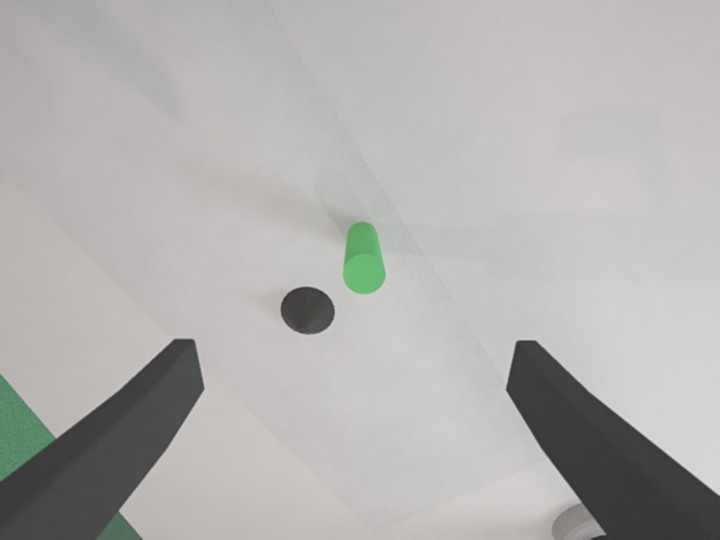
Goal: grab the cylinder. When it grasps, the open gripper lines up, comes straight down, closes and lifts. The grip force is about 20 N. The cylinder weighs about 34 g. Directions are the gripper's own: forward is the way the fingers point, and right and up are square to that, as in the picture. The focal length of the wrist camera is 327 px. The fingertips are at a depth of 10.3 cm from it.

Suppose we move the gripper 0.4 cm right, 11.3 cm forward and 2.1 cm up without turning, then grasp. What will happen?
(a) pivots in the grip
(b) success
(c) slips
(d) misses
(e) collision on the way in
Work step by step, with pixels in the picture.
Open fingertips: (283, 220) and (443, 222)
Their height above the table: 5.3 cm
Way in: clear.
Between the pads: nothing. They close 0.2 cm to the side of it.
Answer: d
